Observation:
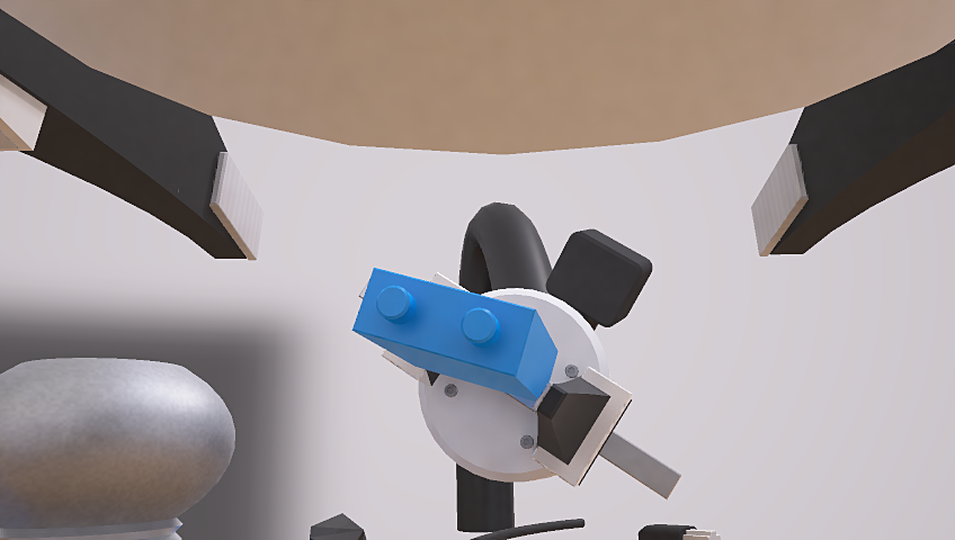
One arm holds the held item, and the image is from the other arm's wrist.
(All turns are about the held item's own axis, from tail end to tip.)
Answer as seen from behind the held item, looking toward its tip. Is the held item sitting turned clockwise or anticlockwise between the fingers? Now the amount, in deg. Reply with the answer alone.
Clockwise, 17°
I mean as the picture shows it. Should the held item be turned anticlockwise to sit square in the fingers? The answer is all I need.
No
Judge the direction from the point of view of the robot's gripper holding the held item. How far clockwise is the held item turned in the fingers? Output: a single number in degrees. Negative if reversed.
17
